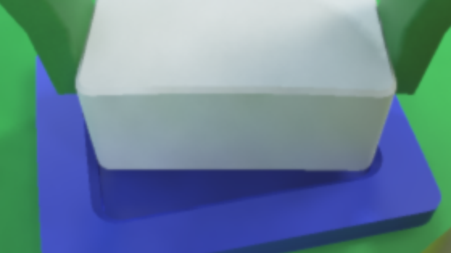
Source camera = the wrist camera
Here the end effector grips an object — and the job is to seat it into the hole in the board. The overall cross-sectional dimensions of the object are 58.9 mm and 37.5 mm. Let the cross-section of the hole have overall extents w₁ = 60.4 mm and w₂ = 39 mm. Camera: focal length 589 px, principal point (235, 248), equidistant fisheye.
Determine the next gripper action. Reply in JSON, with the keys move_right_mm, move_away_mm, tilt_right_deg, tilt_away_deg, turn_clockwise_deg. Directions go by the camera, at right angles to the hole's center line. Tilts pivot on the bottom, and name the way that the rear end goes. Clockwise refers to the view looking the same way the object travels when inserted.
{"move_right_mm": -2.1, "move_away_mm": -3.3, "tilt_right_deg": -1, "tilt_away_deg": 0, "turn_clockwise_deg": -12}
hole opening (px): (225, 121)
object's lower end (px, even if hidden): (235, 104)
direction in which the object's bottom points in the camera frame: [-0.01, 0.46, 0.89]
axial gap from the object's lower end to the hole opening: 2.3 mm
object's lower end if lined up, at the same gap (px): (225, 115)
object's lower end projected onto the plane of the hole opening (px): (235, 110)
